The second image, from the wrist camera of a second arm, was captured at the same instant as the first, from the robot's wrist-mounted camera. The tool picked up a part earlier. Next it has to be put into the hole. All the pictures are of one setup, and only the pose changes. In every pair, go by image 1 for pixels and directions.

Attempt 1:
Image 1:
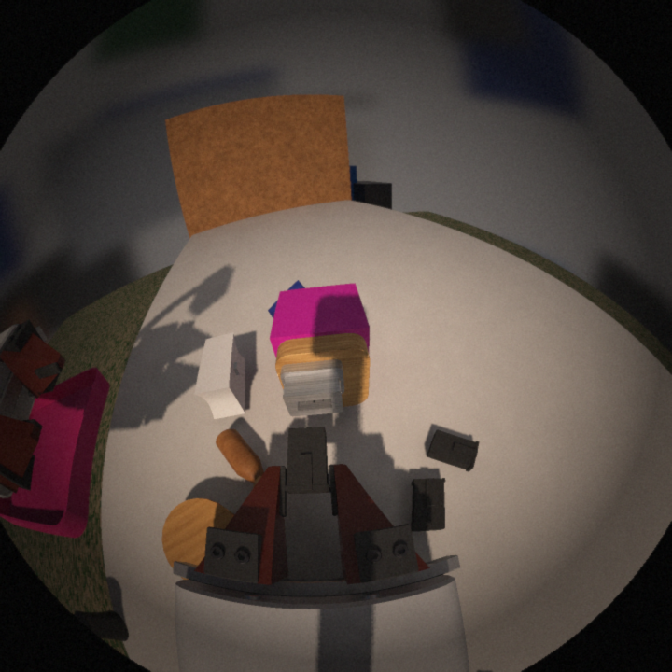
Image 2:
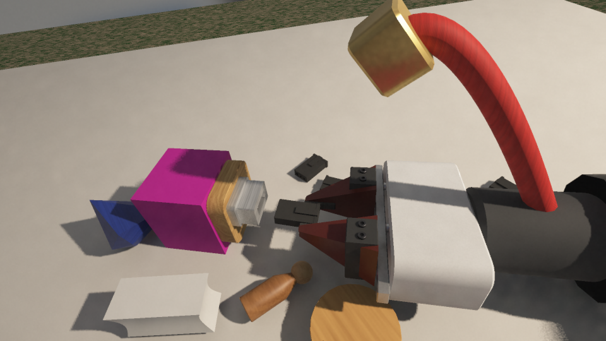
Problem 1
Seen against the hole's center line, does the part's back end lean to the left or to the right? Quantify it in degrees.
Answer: left, 1°
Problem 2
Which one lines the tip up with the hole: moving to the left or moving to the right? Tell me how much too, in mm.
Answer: right, 3.1 mm
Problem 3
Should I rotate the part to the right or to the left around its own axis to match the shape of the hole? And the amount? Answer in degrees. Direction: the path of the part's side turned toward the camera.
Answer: right, 1°
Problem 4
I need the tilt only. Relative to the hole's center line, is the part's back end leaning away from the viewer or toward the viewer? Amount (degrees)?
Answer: away, 4°
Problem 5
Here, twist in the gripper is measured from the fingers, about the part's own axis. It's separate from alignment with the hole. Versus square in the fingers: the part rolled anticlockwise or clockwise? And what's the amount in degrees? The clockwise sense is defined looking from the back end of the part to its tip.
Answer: anticlockwise, 6°

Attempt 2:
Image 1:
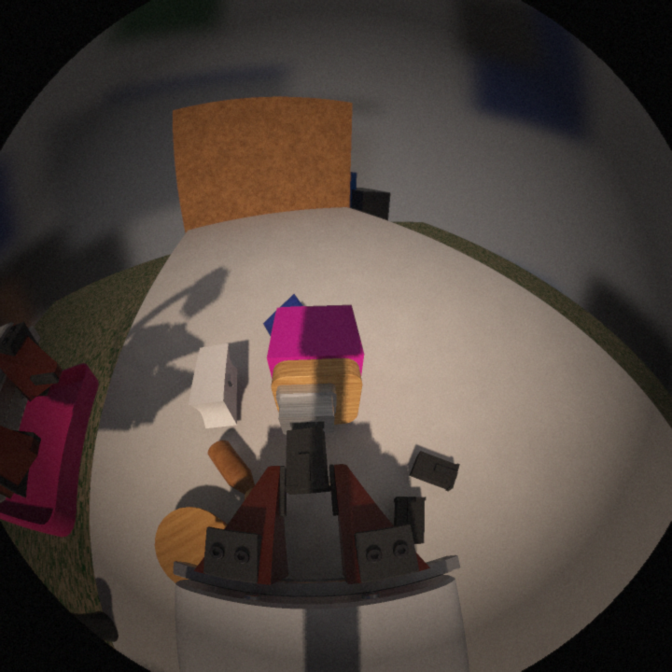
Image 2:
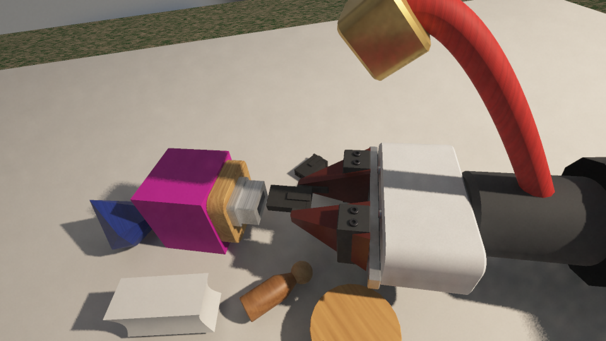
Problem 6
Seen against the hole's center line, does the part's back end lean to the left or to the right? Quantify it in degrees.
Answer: right, 1°
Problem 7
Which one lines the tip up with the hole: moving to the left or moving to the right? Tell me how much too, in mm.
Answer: right, 0.7 mm
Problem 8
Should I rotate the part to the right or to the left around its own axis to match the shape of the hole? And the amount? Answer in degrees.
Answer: right, 12°
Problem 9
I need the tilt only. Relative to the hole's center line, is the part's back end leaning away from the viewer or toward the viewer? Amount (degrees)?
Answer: away, 2°
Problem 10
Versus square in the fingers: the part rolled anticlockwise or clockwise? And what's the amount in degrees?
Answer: anticlockwise, 12°

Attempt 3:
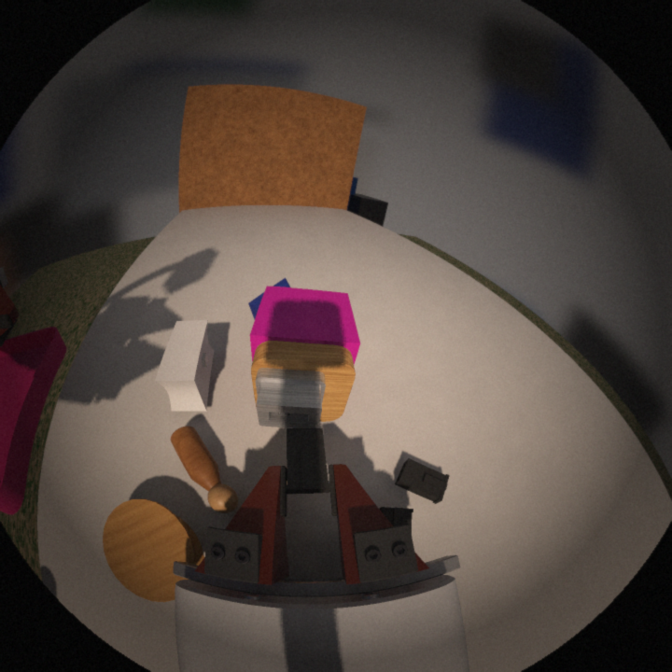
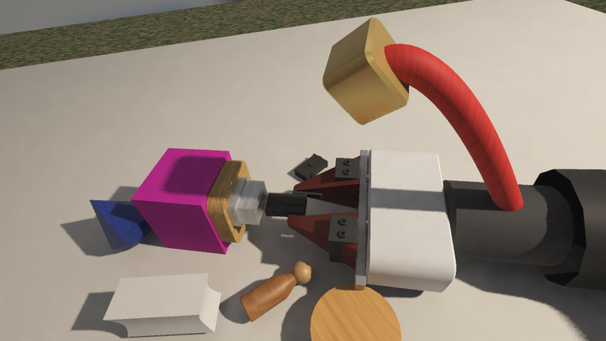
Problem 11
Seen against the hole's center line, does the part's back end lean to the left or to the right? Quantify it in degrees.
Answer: right, 2°
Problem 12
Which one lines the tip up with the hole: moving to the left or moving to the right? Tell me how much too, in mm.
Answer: left, 6.7 mm
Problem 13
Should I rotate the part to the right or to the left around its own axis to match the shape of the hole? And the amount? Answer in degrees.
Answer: right, 2°
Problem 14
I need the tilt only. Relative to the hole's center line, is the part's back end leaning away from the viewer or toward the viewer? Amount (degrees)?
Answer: 0°
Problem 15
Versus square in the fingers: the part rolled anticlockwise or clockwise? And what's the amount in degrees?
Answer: clockwise, 7°

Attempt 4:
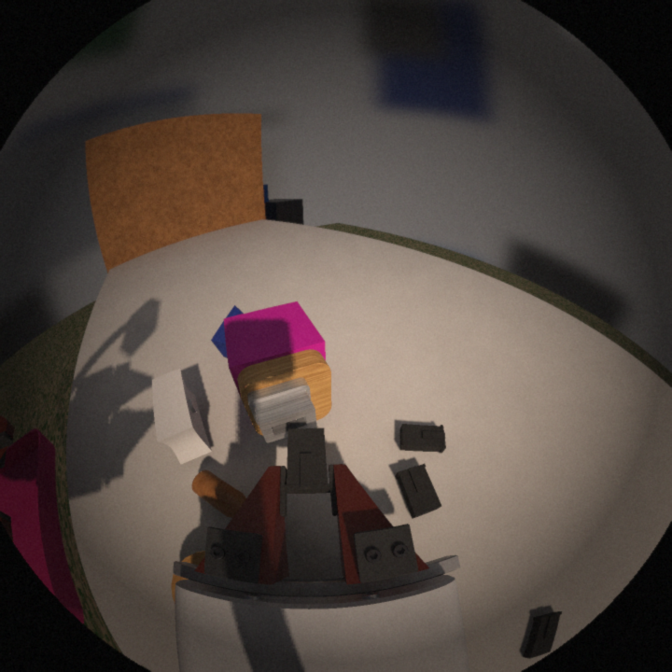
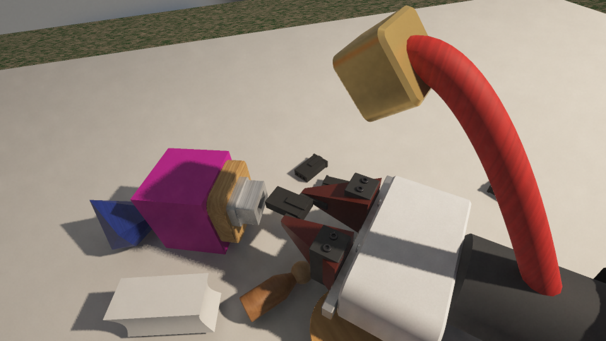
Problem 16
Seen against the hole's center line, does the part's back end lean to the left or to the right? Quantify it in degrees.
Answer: left, 20°
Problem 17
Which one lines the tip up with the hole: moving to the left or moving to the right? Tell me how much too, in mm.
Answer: left, 6.1 mm
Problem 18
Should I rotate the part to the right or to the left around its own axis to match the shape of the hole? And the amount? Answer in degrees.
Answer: 0°
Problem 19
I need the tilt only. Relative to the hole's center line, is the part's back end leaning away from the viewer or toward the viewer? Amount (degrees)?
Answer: 0°
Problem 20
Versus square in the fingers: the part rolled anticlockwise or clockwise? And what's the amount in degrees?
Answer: 0°
